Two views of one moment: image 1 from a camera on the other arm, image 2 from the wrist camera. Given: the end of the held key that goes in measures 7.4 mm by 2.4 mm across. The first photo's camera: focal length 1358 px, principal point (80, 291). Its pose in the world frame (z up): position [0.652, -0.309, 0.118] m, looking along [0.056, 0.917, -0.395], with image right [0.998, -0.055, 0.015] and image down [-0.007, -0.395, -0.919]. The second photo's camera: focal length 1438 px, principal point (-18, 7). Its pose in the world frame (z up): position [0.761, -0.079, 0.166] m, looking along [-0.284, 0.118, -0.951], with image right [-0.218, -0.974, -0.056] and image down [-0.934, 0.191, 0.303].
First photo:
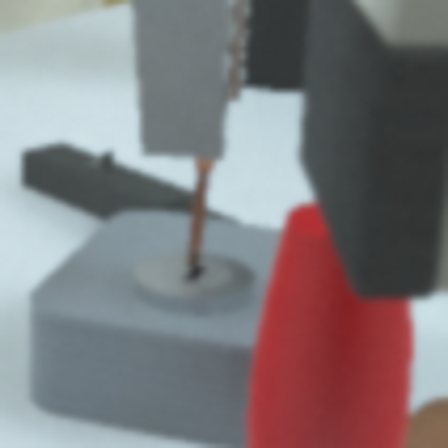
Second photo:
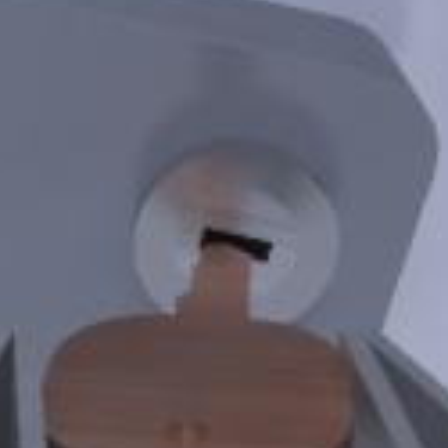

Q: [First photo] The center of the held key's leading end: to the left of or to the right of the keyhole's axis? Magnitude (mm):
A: 0.5 mm left

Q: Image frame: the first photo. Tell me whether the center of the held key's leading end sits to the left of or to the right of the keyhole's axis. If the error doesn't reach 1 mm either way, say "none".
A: none

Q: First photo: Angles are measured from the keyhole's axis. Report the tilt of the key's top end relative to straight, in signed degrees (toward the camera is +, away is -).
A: -9°

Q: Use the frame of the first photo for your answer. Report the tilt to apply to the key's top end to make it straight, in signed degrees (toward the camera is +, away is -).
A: +9°

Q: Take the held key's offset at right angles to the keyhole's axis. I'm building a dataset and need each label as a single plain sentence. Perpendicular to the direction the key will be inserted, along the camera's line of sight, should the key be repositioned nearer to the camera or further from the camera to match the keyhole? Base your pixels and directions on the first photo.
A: It should be repositioned nearer to the camera.

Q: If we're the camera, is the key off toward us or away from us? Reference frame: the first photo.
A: away from us

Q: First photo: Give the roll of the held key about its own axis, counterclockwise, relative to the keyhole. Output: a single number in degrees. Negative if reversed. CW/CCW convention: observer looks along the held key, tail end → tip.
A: 16
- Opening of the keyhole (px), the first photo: (194, 274)
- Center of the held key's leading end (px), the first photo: (192, 265)
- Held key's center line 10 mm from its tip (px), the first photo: (198, 211)
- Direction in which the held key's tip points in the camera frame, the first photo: [-0.09, 0.97, 0.25]
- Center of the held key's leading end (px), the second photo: (218, 253)
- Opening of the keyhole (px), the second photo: (235, 245)
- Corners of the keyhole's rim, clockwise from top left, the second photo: (204, 226), (273, 242), (267, 263), (198, 248)
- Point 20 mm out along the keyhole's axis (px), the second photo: (259, 342)
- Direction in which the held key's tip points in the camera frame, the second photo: [0.22, -0.25, 0.94]
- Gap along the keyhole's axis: 0.9 mm
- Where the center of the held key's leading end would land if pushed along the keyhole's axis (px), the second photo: (217, 249)
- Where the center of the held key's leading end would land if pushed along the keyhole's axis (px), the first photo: (192, 269)
